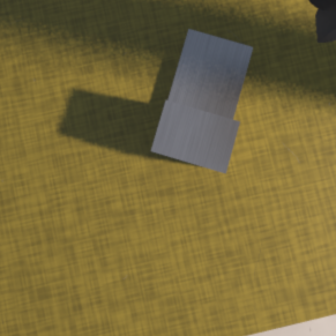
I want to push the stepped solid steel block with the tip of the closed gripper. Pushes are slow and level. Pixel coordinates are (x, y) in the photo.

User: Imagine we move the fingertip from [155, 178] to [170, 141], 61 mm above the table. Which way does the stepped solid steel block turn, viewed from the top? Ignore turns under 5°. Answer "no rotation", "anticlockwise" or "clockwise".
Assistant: clockwise
